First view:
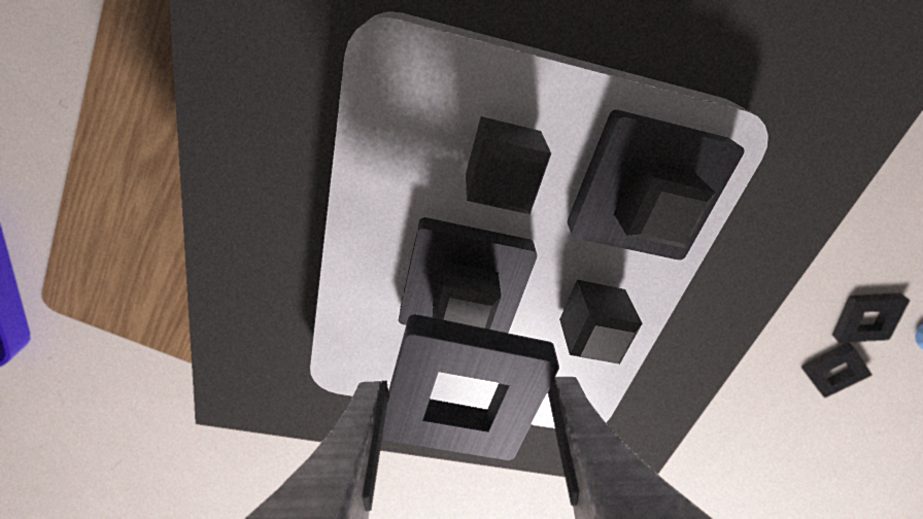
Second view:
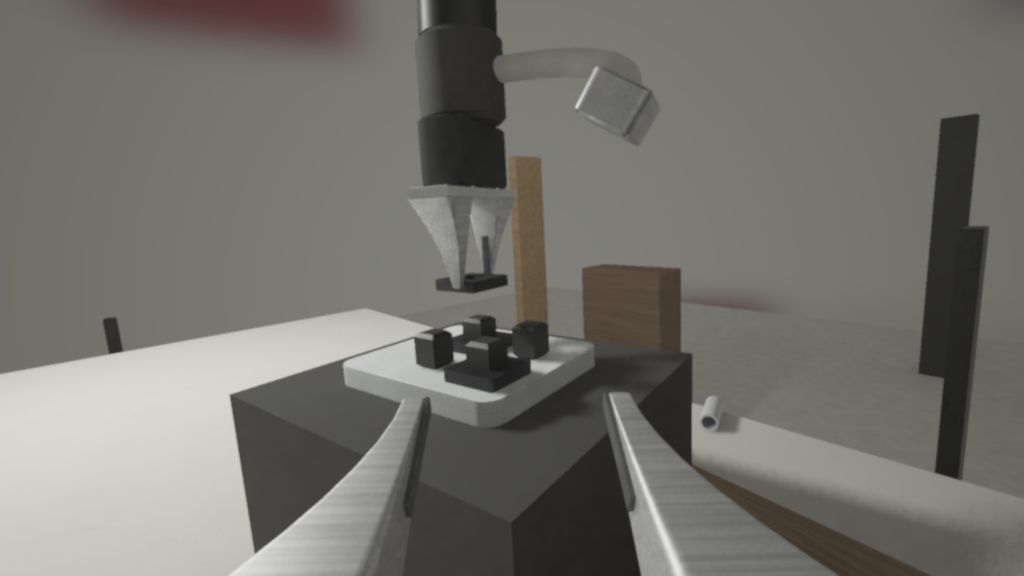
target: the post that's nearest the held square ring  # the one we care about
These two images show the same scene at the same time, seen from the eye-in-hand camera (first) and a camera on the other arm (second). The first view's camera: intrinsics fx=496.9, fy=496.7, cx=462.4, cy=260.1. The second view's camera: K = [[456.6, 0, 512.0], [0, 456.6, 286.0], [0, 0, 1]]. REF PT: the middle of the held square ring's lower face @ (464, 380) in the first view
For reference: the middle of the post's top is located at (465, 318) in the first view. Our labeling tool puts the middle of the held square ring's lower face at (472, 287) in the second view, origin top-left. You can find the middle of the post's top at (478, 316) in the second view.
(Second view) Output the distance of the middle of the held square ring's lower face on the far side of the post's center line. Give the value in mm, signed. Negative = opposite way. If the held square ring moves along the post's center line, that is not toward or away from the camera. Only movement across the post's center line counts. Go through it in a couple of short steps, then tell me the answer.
The second view: leading end at (472, 287), post at (478, 316)
The first view: leading end at (464, 380), post at (465, 318)
Let g be the gap along the axis, d the offset away from the second view's camera, and s the offset to the right in the second view
s ≈ -2.7 mm
In the second view it looks 18.2 mm out along the axis: 0.98 g + 0.22 d = 18.2
In the first view it looks -0.7 mm across the axis (right is positive): -0.89 d - 0.46 s = -0.7
Solving: g = 18.1 mm, d = 2.2 mm
So: 2.2
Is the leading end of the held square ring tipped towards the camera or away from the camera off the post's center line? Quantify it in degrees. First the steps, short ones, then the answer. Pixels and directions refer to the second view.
If it were straight, the held square ring would be seen about 81° from end-on
It's seen about 81° from end-on
Its back end leans 81 - 81 = 0°
So: 0 degrees
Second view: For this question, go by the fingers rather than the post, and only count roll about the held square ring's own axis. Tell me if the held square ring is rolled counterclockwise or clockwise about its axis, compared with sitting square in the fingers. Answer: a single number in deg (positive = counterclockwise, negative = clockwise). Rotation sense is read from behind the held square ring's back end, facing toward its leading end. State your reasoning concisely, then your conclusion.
Across its leading end, its midline runs from (454, 286) to (492, 289)
Square in the fingers, that would run from (449, 287) to (496, 288)
So it's rolled about 17° clockwise
So: -17
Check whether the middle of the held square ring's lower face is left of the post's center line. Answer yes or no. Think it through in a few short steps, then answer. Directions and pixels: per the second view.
Leading end at (472, 287), post at (478, 316)
Gap along the axis ≈ 18.1 mm
Pushed straight on, it lands at (474, 316)
Its miss has a component of 4.3 px left
Scale that way ≈ 1.61 px/mm
Offset = 4.3 / 1.61 = 2.7 mm
So: yes
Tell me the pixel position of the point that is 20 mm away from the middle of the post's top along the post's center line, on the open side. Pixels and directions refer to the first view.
(467, 375)
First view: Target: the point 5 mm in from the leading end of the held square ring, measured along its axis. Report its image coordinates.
(464, 397)
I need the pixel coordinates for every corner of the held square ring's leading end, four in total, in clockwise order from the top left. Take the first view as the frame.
(409, 311), (556, 341), (510, 437), (381, 415)
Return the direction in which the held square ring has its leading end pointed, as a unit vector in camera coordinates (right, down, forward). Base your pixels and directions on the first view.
[-0.01, -0.53, 0.85]
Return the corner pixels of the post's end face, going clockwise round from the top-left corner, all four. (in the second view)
(466, 317), (477, 314), (491, 315), (479, 319)
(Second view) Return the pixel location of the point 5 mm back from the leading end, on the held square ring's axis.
(471, 279)
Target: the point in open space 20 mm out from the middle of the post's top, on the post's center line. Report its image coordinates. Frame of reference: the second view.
(476, 285)
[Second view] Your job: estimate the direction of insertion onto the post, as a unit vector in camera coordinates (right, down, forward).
[0.05, 0.99, 0.16]
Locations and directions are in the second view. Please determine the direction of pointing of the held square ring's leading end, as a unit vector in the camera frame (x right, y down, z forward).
[0.05, 0.99, 0.16]
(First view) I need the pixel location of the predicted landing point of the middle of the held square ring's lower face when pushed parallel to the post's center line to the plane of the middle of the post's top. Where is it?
(463, 329)
